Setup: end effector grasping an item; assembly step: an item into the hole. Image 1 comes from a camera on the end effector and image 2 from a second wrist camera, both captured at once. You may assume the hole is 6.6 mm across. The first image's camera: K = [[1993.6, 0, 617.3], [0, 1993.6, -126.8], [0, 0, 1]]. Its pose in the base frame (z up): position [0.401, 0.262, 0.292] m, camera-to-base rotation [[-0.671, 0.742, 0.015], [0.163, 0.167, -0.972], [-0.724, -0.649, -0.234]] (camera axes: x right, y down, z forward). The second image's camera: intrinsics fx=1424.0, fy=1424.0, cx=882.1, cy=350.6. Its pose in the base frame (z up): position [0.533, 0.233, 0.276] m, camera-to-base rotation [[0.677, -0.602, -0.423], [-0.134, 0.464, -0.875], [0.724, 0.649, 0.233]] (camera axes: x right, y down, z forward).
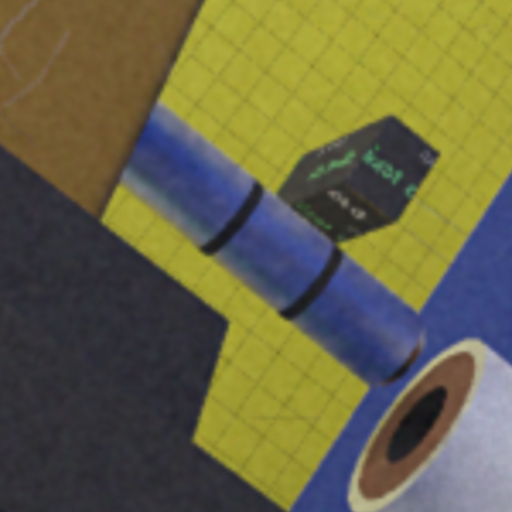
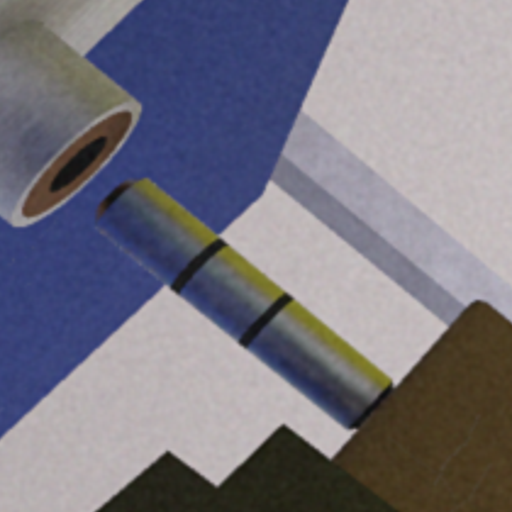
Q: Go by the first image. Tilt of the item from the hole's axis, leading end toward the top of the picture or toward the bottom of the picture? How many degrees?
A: down, 1°

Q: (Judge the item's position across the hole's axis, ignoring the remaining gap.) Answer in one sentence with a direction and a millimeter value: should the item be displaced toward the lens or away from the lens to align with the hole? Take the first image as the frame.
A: It should be displaced 2 mm toward the lens.
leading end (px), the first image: [405, 359]
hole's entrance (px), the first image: [417, 424]
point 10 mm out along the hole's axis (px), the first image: [312, 343]
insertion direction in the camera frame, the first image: [0.72, 0.65, 0.23]
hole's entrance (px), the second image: [78, 163]
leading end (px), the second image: [113, 196]
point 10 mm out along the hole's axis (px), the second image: [173, 239]
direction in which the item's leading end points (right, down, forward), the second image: [-0.71, -0.66, -0.24]
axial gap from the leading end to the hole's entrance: 3 mm
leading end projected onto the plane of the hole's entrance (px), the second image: [83, 172]
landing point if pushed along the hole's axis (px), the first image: [437, 384]
